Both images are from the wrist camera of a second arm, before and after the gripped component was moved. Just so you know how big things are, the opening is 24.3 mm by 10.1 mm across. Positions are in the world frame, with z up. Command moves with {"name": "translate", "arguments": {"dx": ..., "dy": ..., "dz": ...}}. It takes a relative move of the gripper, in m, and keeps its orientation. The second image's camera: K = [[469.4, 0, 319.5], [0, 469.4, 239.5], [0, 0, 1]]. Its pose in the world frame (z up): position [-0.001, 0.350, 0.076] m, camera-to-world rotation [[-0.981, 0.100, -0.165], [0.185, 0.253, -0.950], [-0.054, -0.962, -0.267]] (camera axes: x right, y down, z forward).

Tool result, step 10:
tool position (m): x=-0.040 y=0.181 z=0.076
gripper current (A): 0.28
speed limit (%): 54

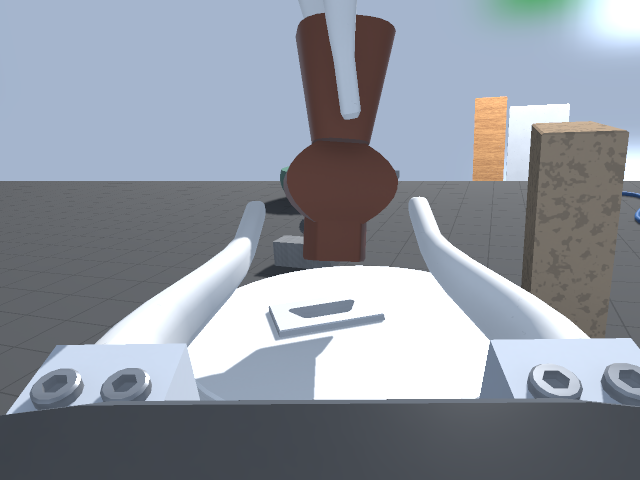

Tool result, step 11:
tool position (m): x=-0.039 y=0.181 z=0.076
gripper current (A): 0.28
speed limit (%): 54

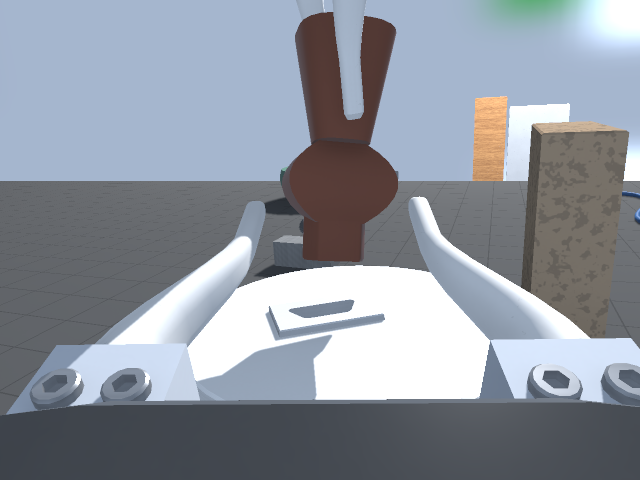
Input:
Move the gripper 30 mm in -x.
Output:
{"name": "translate", "arguments": {"dx": -0.030, "dy": 0.000, "dz": 0.000}}
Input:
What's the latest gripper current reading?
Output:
0.28 A
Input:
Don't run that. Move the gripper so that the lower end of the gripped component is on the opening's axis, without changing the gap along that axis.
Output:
{"name": "translate", "arguments": {"dx": 0.005, "dy": 0.000, "dz": 0.000}}
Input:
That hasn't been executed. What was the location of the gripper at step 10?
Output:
x=-0.040 y=0.181 z=0.076
